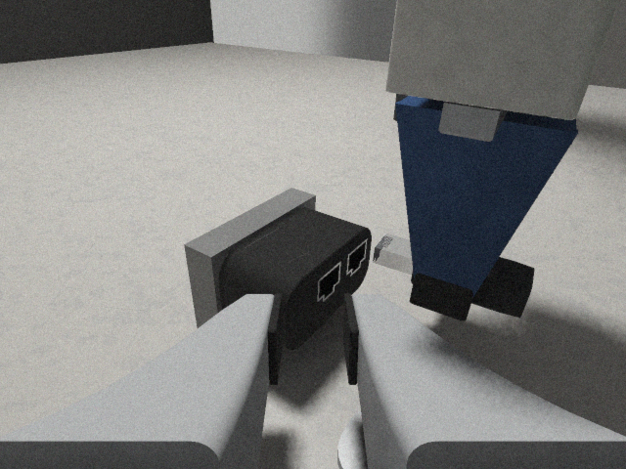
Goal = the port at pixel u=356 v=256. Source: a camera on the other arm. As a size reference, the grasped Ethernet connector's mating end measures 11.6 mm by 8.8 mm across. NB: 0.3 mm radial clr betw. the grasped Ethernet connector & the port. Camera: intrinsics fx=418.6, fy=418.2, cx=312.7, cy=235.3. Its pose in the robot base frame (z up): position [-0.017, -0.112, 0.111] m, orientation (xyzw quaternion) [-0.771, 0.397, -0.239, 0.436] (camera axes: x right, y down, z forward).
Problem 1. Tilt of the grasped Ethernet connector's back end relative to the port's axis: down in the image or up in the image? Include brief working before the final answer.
Tip at (378, 247)
50 mm back along its center line: (523, 291)
If it were straight, that would be at (522, 298)
The difference has a component of 7.4 px up in the image
At about 3.13 px/mm, that's 7.4 / 3.13 = 2.4 mm
Its back end leans asin(2.4 / 50) = 3° that way, so its tip points down in the image
Answer: up
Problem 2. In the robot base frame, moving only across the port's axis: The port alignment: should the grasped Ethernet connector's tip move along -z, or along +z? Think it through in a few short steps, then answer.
Move down in the image ≈ 6.0 mm, along [-0.57, 0.00, -0.82]
Move farther from the camera ≈ -5.4 mm, along [0.82, 0.00, -0.57]
z: 6.0 × -0.82 + -5.4 × -0.57 = -1.8 mm
Answer: -z
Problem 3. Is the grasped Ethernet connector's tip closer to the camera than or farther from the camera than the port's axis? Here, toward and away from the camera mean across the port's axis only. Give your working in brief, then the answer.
Tip at (378, 247), port at (356, 256)
Gap along the axis ≈ 4.8 mm
Pushed straight in, it lands at (367, 243)
Its miss has a component of 5.5 px farther from the camera
Scale that way ≈ 1.01 px/mm
Offset = 5.5 / 1.01 = 5.4 mm
Answer: farther
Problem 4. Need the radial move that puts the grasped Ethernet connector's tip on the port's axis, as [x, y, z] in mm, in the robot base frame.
[-7.9, 0.0, -1.8]
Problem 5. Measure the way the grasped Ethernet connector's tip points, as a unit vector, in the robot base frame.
[-0.12, 0.99, 0.03]
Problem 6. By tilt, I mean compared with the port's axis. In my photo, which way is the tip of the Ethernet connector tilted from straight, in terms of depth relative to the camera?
Toward the camera
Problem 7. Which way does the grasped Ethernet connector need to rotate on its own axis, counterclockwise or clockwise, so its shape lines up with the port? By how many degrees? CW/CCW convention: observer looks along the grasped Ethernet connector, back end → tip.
0°
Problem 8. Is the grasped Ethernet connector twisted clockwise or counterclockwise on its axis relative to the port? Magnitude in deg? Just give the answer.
0°
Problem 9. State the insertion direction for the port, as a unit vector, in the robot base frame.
[0.00, 1.00, 0.00]
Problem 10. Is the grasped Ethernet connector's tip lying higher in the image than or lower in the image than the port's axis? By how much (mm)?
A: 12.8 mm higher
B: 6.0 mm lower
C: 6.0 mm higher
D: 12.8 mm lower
C
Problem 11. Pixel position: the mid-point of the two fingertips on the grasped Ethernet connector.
(447, 285)
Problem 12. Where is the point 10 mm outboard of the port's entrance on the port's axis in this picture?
(381, 266)
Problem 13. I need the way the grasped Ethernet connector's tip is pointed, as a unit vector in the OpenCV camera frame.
[-0.88, -0.28, 0.38]
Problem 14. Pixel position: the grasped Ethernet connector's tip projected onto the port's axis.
(368, 261)
